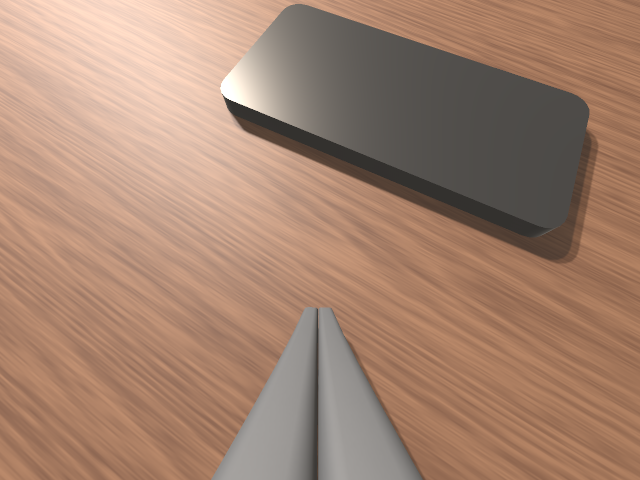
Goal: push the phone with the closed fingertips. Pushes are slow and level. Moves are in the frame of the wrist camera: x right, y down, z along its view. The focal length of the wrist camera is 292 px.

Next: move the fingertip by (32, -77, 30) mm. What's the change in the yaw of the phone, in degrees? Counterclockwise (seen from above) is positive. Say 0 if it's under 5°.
0

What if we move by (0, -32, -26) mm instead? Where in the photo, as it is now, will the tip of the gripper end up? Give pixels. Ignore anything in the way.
(317, 214)

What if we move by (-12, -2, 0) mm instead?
(283, 309)

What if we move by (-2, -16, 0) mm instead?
(313, 267)

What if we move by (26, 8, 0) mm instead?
(396, 337)
